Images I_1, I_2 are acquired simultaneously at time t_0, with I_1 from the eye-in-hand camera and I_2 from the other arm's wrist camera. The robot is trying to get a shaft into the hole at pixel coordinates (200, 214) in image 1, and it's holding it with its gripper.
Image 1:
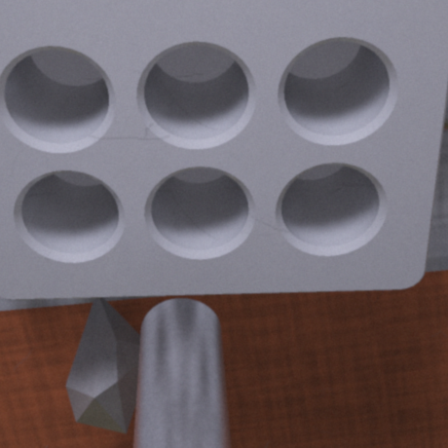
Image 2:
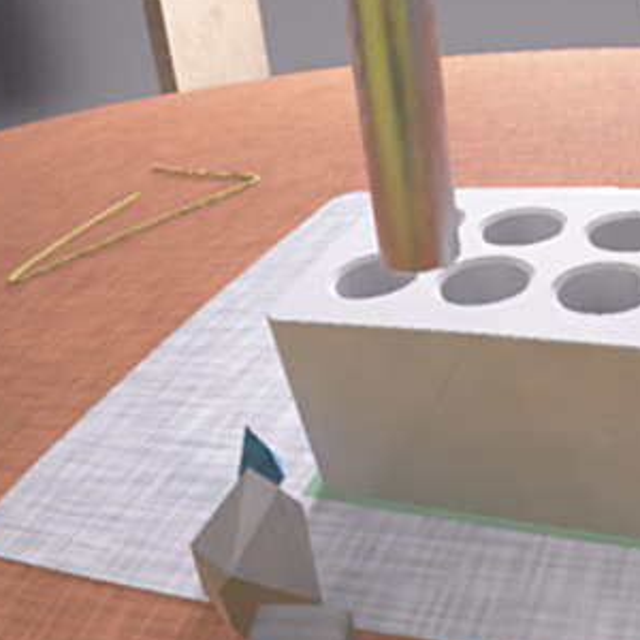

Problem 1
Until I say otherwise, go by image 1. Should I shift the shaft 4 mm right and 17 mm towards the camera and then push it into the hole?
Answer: Not yet. Swing the shaft's tail end 5° away from the camera, pivoting on its tip. Then make that move, and push it straight in.
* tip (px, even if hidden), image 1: (181, 329)
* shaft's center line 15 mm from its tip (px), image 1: (181, 384)
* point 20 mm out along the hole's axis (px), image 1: (201, 281)
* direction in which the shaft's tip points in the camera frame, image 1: [-0.01, -0.36, 0.93]
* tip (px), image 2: (421, 260)
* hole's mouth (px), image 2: (483, 279)
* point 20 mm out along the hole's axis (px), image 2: (469, 190)
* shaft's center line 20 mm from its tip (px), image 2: (407, 156)
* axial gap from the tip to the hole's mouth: 13 mm
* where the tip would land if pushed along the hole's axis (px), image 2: (433, 320)
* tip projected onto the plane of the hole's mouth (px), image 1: (181, 283)
